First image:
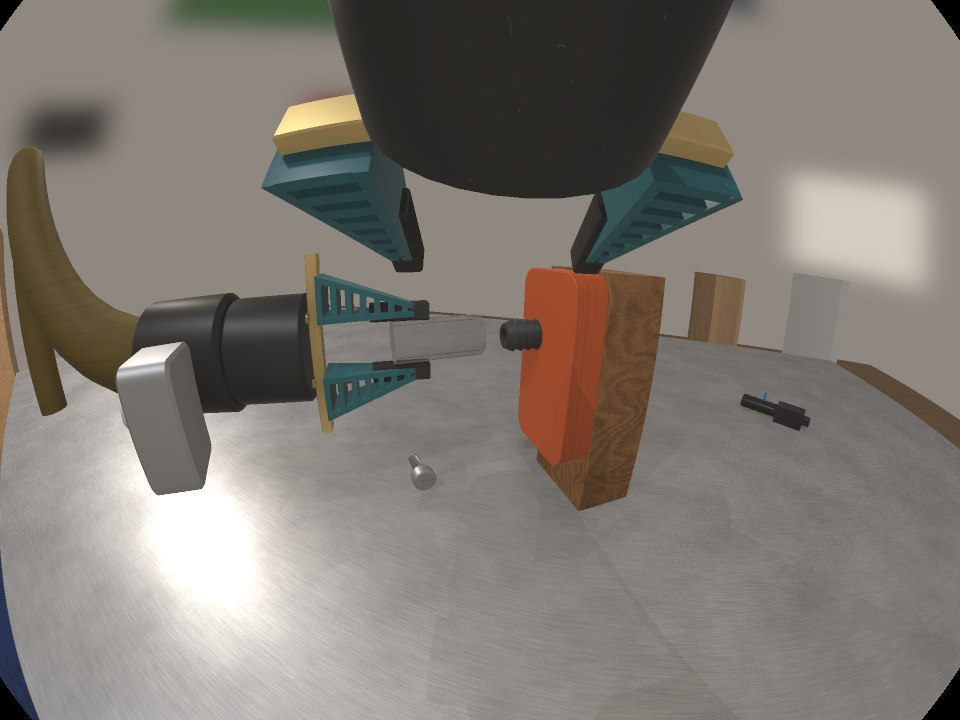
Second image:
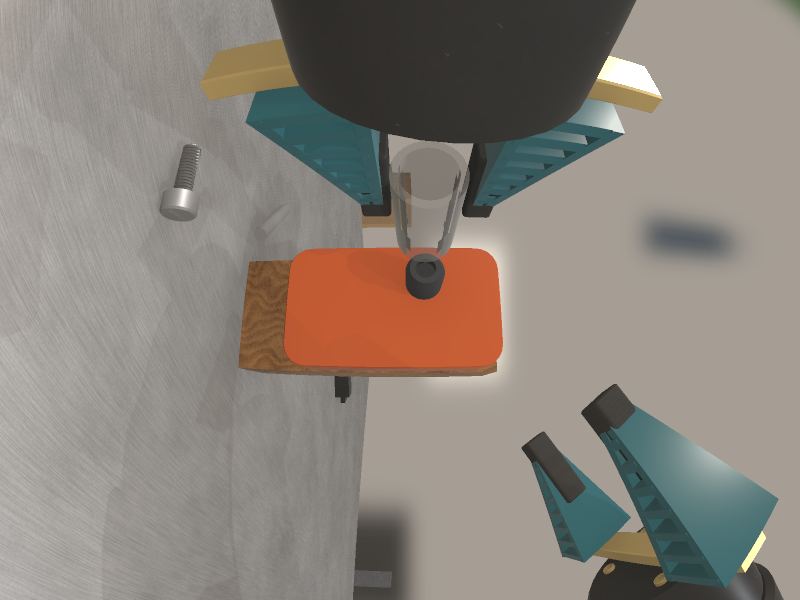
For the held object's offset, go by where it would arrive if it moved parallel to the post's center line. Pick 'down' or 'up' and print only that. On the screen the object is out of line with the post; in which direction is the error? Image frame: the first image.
up
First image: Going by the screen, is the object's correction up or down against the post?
The correction is down on the screen.
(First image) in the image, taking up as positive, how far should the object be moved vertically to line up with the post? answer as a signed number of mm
-1.6 mm
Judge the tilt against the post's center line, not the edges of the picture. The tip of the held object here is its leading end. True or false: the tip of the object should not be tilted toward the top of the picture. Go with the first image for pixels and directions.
True
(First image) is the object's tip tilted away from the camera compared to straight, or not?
yes
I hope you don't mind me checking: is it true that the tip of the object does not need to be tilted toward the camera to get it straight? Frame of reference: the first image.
No
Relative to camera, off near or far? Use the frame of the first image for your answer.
Far
